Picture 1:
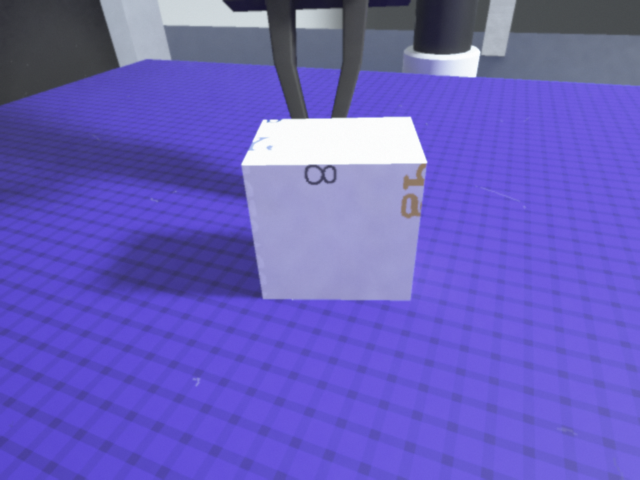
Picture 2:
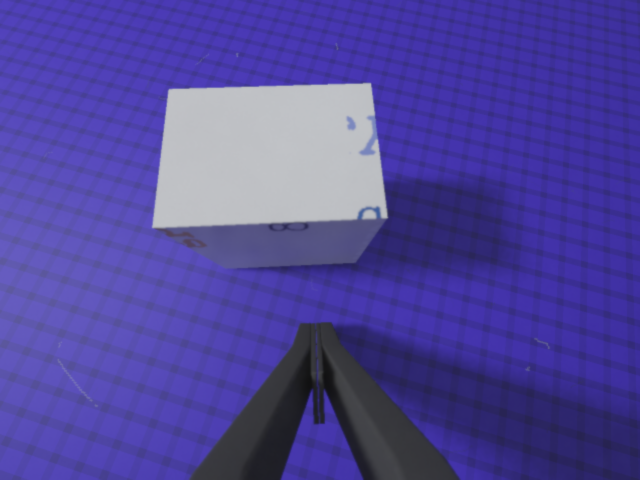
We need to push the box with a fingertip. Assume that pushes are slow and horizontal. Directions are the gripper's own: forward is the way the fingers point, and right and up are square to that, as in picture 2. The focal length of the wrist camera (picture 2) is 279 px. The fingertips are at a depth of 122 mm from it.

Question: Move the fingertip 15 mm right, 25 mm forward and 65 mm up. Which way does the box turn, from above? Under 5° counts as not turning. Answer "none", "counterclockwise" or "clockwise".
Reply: counterclockwise

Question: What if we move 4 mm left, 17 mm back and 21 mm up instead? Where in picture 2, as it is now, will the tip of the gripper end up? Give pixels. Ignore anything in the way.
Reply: (305, 308)

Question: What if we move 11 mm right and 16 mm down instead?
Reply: (341, 375)

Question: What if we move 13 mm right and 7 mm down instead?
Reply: (346, 354)
